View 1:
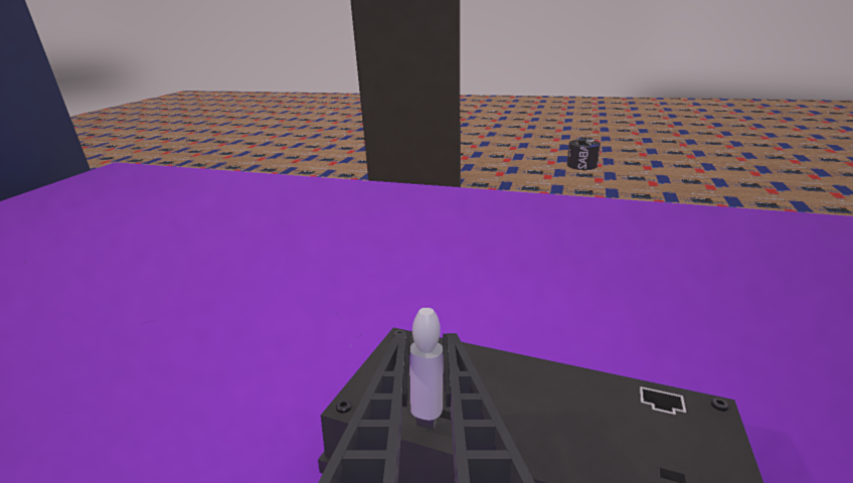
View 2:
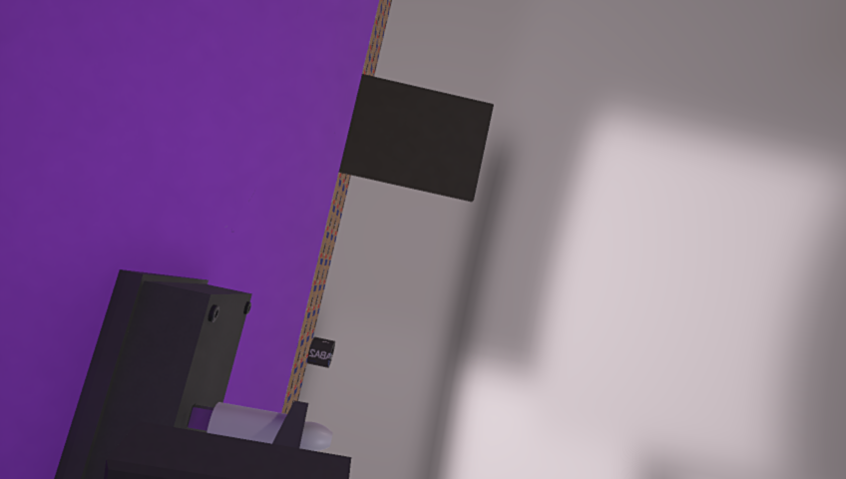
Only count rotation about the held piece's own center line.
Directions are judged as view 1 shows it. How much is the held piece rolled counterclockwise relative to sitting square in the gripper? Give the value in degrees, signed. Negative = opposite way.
-21

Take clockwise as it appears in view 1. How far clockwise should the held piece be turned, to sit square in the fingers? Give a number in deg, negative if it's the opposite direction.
-21
